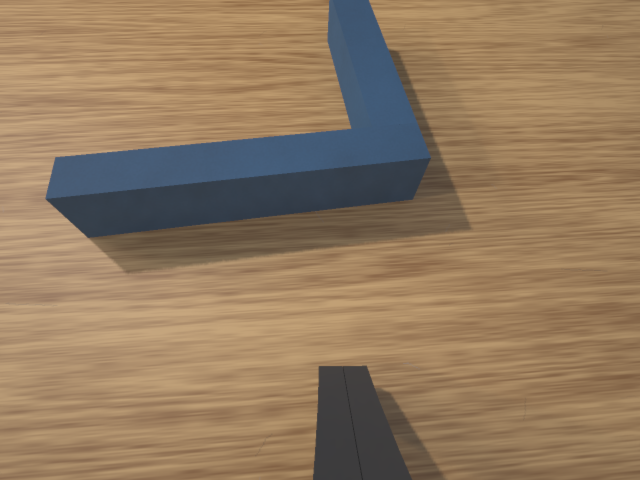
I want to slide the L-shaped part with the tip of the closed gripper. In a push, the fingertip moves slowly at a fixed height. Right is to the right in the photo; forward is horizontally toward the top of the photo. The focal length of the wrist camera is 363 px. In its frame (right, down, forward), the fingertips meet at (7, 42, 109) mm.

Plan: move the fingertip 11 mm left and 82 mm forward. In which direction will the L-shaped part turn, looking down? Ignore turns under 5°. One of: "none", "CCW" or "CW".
none

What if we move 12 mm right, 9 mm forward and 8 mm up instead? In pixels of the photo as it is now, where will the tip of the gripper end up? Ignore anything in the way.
(383, 346)
